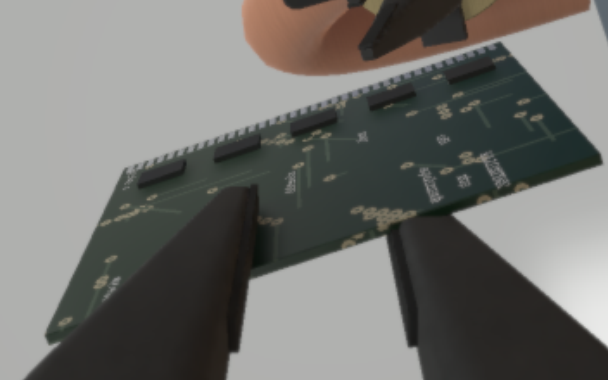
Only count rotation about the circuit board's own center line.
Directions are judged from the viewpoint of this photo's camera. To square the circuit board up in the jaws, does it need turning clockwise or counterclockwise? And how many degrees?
18° clockwise
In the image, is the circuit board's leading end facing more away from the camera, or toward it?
Away
